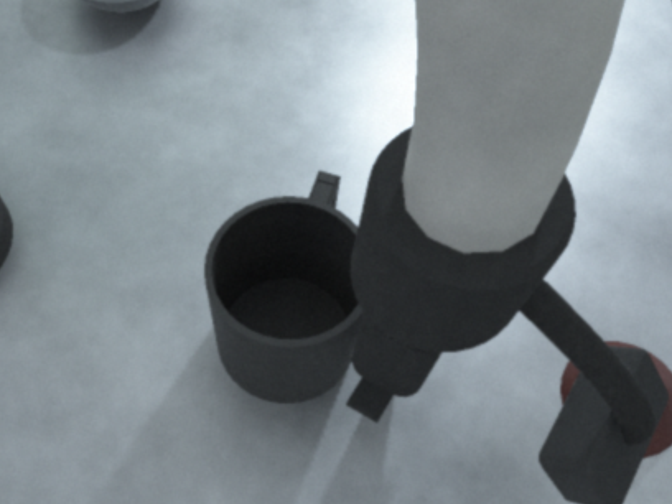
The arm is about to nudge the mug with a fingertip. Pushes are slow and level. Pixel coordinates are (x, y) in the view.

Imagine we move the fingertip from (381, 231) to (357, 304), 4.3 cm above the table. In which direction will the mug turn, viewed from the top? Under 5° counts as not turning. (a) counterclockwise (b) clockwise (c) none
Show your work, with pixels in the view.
In the view, it goes mostly down.
The center of mass is at (291, 302). Projected to the push's height, it's at (291, 294).
The push's line passes right of the center of mass.
Pushing down, right of the center of mass, turns it clockwise.
Answer: b
